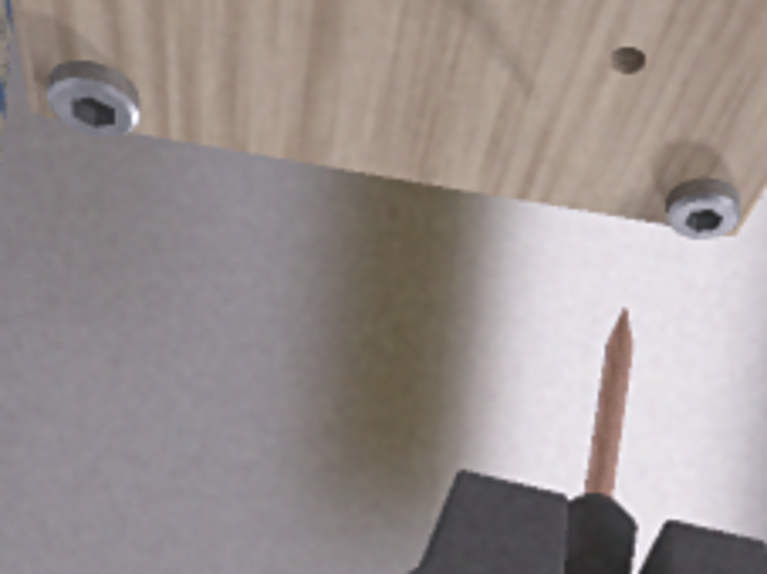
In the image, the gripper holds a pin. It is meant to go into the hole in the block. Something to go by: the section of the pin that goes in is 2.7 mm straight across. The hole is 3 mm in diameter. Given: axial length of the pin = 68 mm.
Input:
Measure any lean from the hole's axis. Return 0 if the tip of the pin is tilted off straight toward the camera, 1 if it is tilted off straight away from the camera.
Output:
1
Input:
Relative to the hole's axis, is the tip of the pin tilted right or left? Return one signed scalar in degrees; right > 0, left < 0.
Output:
+8
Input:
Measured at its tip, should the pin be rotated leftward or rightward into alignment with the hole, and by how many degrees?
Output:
Leftward, 8°
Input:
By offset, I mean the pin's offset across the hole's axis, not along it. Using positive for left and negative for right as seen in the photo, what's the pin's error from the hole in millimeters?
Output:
+1 mm
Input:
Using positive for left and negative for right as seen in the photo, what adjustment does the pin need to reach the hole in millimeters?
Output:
-1 mm
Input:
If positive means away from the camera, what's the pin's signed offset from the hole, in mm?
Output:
+24 mm
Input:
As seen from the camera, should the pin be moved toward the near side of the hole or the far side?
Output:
near
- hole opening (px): x=627, y=60
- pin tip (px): x=625, y=309
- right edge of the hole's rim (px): x=646, y=60
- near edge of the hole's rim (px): x=627, y=47
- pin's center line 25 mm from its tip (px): x=591, y=539
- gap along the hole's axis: 7 mm
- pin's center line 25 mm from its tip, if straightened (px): x=630, y=554
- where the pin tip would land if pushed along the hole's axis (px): x=623, y=242
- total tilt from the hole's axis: 10°
